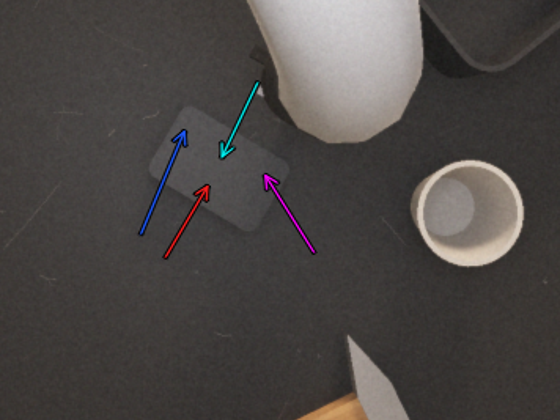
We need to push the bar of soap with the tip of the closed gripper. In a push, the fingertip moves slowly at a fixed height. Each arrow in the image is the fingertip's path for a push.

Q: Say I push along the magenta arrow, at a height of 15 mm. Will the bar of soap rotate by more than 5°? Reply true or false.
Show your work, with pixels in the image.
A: The push goes from [314, 252] to [265, 175].
In the image, it goes mostly up.
The center of mass is at [218, 168].
The push's line passes right of the center of mass.
Pushing up, right of the center of mass, turns it counterclockwise.
Answer: true
